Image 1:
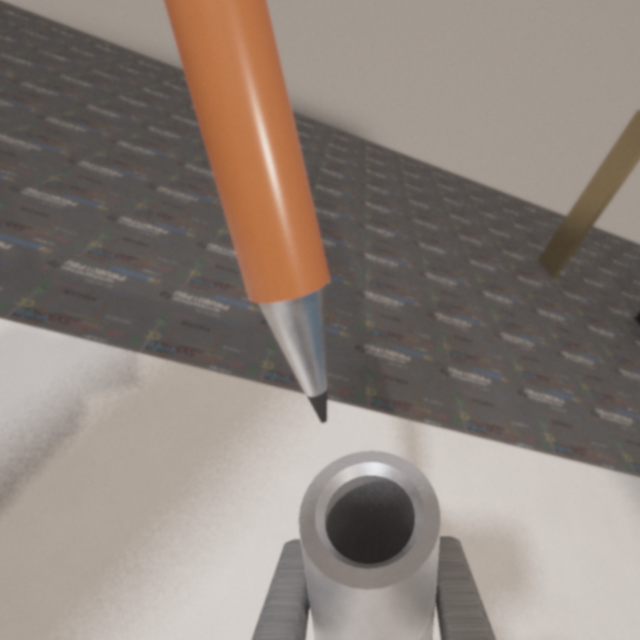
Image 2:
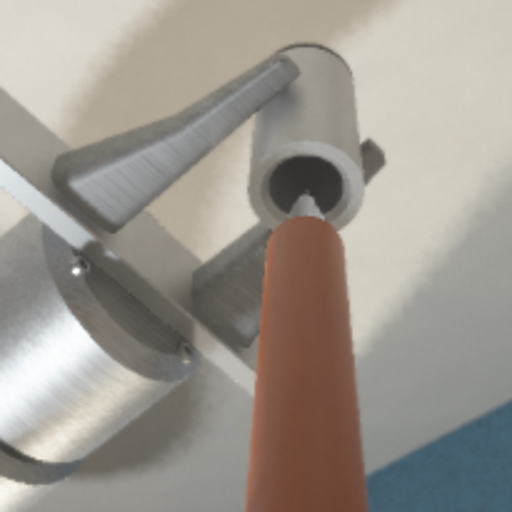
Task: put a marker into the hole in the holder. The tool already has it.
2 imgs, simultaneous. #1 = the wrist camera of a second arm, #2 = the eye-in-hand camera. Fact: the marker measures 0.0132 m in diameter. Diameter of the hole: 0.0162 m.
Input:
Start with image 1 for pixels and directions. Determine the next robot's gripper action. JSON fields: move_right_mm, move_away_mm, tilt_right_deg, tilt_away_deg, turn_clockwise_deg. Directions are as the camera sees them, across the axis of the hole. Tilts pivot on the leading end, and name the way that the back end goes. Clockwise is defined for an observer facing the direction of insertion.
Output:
{"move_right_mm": 7.0, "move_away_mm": -7.2, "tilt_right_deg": 8, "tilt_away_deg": -9, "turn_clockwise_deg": 0}
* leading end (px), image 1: (324, 420)
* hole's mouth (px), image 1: (369, 509)
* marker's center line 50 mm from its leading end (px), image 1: (250, 134)
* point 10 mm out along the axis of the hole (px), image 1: (368, 469)
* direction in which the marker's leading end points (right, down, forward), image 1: [0.18, 0.95, 0.26]
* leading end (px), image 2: (305, 191)
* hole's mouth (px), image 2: (306, 191)
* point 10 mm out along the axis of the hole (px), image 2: (306, 220)
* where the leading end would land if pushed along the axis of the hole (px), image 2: (304, 150)
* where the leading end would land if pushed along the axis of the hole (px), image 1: (329, 477)
